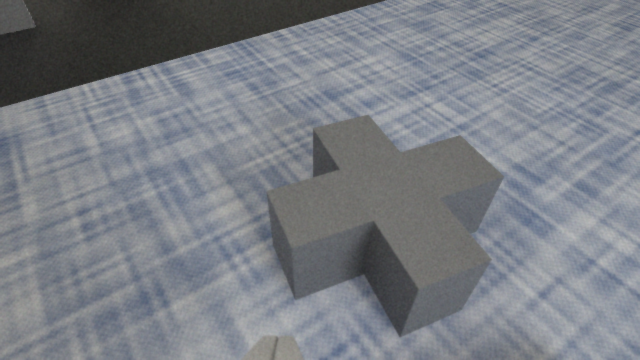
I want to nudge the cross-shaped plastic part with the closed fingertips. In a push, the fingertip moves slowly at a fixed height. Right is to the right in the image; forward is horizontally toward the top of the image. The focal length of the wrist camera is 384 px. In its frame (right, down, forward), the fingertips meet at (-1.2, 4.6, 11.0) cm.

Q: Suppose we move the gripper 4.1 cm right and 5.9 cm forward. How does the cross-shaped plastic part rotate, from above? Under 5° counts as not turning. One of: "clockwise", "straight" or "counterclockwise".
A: straight
